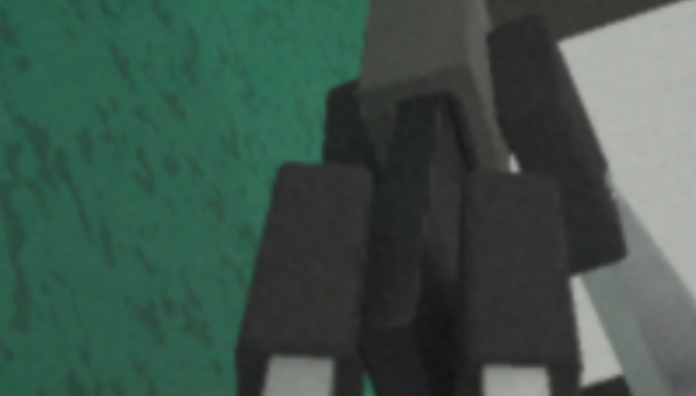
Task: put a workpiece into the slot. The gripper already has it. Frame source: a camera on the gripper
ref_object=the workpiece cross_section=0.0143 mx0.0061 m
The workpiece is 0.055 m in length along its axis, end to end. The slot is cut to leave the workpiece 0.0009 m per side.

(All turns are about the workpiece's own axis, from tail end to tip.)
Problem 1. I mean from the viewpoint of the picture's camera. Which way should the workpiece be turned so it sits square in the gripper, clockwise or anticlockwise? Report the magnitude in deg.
clockwise, 16.5 deg
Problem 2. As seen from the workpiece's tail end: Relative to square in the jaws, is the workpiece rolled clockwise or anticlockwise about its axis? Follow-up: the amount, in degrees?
anticlockwise, 16.5 deg
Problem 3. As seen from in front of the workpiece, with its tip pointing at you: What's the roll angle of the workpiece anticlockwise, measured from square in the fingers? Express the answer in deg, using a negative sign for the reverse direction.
-16.5
